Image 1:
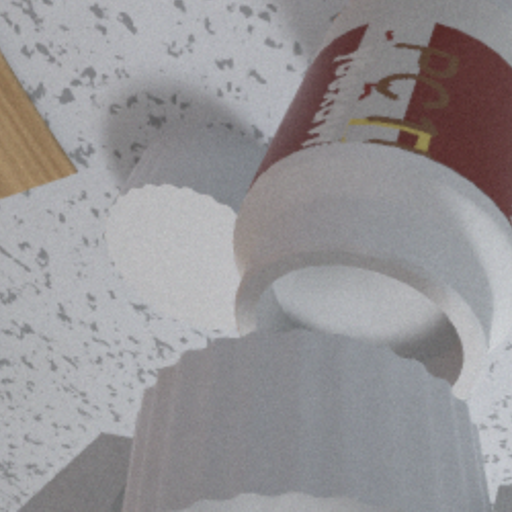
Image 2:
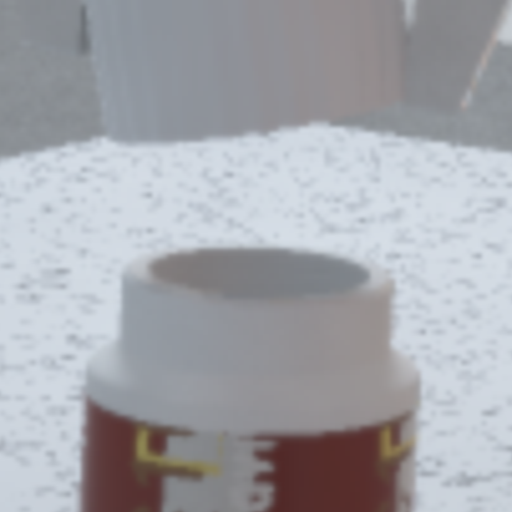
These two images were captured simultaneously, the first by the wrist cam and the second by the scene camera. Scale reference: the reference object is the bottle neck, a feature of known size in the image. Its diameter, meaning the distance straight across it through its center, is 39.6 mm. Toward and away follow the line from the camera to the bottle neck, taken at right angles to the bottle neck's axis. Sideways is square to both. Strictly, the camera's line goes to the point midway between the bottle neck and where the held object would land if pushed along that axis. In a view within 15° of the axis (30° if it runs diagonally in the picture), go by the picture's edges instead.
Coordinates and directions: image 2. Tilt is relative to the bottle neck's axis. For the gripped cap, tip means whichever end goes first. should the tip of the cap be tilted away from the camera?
yes
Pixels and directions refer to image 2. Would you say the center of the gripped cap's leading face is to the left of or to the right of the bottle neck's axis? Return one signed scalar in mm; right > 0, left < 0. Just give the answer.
-0.7
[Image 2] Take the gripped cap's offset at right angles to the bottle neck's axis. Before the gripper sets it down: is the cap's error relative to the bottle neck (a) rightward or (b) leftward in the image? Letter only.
b
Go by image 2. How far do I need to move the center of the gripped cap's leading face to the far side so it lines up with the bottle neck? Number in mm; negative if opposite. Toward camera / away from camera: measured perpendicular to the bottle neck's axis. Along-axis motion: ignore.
6.2
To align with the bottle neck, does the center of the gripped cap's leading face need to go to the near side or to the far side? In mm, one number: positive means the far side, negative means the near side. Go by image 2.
6.2
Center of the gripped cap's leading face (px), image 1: (308, 450)
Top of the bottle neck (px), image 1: (357, 344)
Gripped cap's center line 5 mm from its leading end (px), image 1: (308, 481)
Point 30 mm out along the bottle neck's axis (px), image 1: (318, 509)
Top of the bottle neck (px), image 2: (260, 270)
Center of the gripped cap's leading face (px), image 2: (263, 112)
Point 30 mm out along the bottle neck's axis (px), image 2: (270, 70)
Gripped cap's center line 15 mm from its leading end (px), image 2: (247, 10)
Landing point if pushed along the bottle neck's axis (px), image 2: (254, 280)
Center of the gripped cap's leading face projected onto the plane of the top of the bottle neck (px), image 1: (344, 315)
